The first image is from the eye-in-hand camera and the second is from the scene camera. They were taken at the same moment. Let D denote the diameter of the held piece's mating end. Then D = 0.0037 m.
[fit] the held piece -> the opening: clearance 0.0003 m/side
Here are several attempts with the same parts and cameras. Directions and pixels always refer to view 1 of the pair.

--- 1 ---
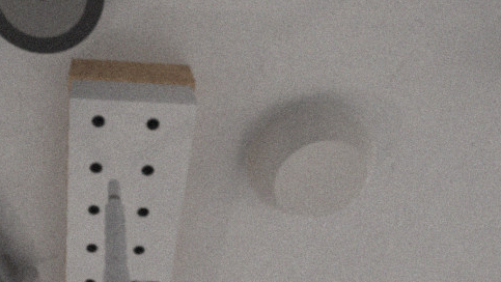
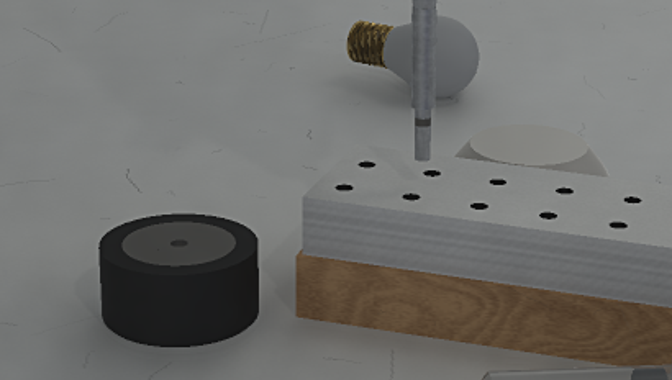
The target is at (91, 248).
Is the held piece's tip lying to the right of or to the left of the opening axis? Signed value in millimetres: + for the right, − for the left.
+7
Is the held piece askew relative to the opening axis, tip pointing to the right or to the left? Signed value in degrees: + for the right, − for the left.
0
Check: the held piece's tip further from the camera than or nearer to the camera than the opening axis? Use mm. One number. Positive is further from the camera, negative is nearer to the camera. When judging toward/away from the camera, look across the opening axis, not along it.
-32
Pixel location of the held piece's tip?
(113, 184)
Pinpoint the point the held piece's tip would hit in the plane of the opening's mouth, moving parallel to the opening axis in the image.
(113, 170)
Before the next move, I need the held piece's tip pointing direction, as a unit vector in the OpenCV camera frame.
[-0.02, -0.50, 0.86]

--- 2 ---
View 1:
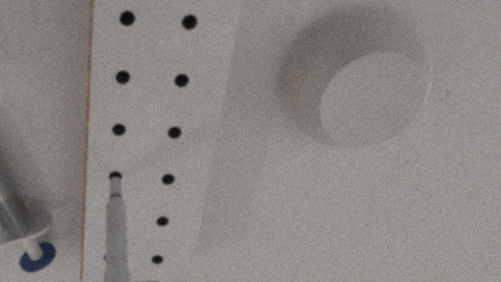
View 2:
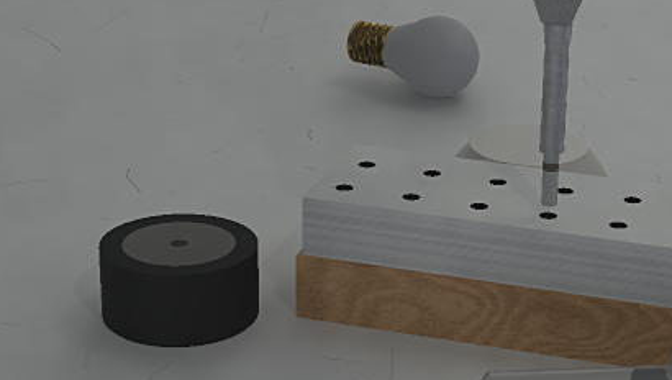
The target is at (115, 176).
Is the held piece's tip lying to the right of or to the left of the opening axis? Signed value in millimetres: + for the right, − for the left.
0
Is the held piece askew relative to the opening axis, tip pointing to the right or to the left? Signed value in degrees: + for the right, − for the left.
0
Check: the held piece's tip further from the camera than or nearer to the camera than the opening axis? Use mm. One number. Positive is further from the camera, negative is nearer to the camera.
0
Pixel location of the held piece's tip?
(115, 182)
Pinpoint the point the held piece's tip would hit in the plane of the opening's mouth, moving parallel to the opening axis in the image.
(115, 176)
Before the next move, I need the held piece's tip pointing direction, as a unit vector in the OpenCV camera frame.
[-0.01, -0.52, 0.86]

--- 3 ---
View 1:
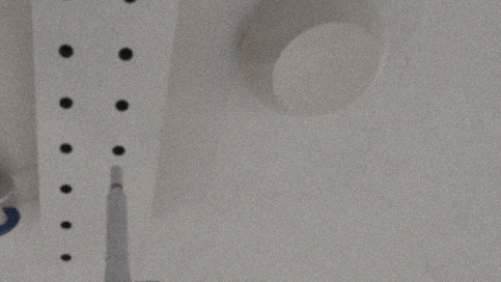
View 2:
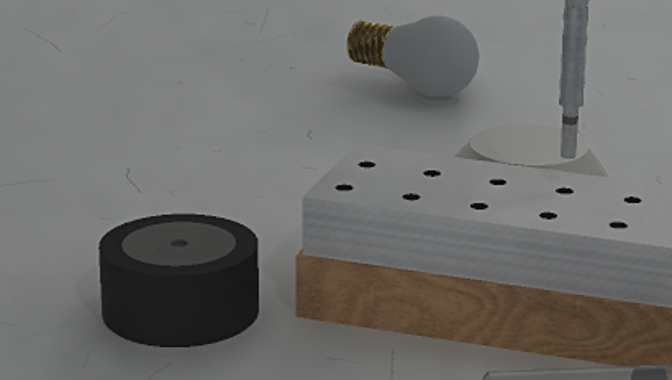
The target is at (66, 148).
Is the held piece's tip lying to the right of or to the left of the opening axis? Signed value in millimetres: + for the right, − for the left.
+16
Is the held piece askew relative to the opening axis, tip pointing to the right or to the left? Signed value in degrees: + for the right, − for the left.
0
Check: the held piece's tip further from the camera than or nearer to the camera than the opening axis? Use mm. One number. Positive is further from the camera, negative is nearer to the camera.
0
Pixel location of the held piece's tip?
(116, 169)
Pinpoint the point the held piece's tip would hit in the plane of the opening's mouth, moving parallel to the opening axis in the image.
(116, 152)
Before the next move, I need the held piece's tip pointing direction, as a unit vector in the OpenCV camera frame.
[-0.01, -0.60, 0.80]
